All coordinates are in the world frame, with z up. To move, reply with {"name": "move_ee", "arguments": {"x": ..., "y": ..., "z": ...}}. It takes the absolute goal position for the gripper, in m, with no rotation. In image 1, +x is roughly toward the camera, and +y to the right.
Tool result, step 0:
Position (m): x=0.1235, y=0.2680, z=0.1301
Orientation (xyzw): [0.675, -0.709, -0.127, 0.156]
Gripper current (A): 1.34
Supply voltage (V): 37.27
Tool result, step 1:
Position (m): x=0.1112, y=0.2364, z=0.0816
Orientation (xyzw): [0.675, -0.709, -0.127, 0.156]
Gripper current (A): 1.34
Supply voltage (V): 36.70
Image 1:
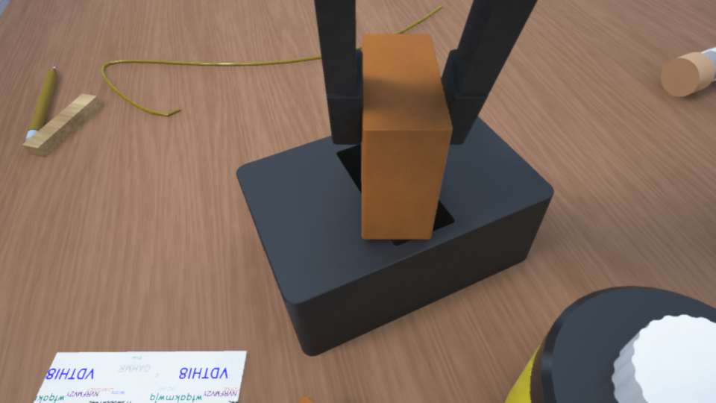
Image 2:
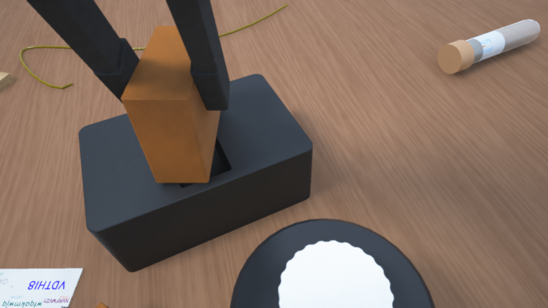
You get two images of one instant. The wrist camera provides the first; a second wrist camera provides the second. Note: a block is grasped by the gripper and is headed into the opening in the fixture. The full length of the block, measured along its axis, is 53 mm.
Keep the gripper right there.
{"name": "move_ee", "arguments": {"x": 0.1112, "y": 0.2364, "z": 0.0816}}

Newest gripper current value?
1.34 A

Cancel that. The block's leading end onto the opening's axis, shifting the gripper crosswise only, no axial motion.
{"name": "move_ee", "arguments": {"x": 0.1097, "y": 0.2359, "z": 0.0816}}
